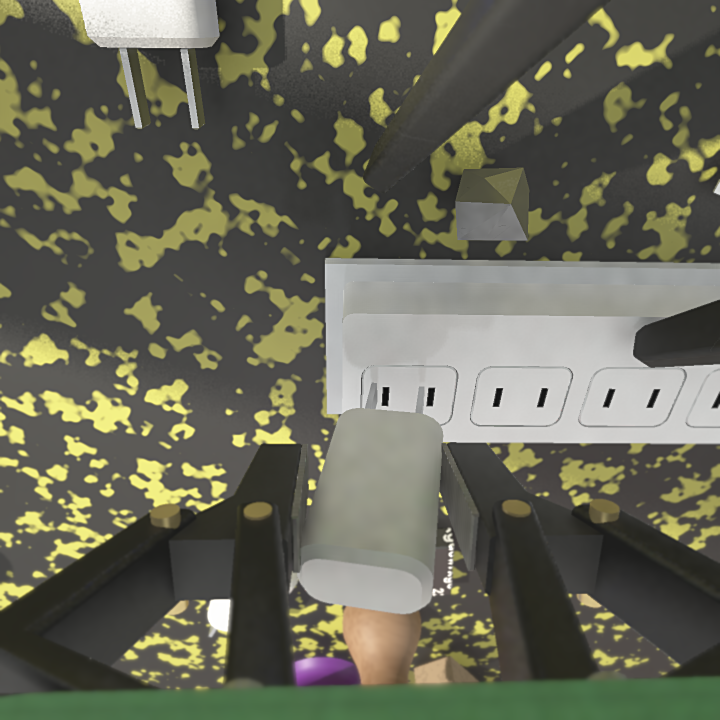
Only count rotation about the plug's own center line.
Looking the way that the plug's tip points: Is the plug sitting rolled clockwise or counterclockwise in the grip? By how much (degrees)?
4° counterclockwise
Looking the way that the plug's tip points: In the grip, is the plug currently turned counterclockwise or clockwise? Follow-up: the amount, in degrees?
4° counterclockwise
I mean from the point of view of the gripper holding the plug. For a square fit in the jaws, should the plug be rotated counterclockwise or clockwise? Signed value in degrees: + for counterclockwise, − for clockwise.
-4
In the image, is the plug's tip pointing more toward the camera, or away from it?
Away
